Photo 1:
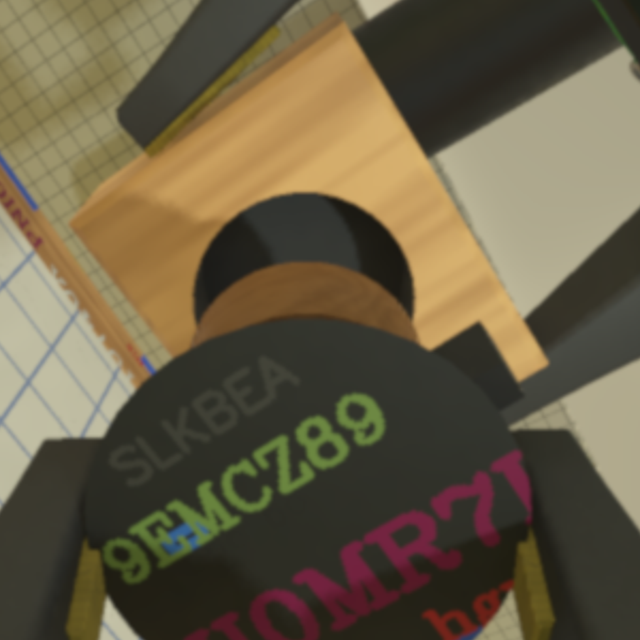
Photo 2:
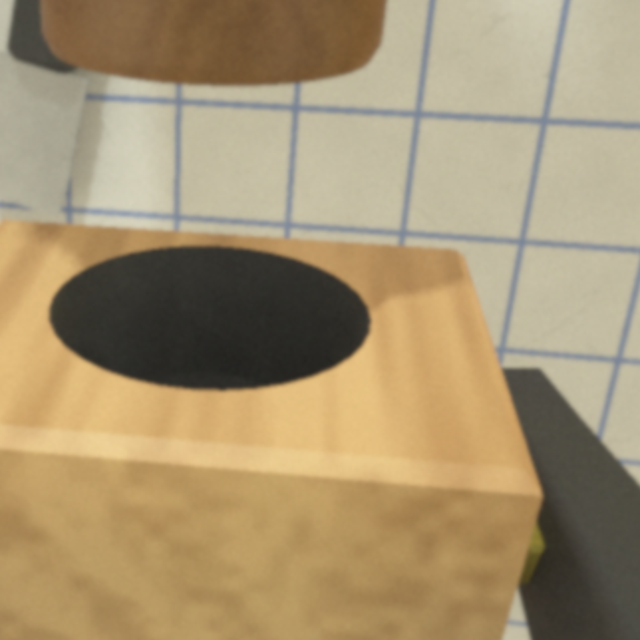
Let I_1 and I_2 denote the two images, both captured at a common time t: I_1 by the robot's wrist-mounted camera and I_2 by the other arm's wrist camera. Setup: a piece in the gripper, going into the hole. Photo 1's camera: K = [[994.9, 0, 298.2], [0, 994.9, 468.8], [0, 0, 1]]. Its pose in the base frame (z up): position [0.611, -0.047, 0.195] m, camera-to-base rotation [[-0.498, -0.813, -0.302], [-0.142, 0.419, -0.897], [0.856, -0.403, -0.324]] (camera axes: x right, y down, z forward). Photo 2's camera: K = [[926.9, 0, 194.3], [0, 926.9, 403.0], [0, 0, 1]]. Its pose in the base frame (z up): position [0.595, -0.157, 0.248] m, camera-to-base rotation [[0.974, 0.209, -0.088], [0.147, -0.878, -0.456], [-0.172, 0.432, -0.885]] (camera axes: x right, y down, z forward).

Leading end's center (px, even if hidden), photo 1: (305, 374)
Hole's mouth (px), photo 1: (303, 304)
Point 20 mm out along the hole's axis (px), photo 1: (304, 352)
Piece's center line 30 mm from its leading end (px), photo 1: (307, 485)
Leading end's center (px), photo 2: (211, 47)
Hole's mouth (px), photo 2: (209, 307)
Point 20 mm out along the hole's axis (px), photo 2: (216, 115)
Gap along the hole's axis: 26 mm
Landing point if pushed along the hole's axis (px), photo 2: (203, 305)
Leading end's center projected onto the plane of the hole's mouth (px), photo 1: (304, 310)
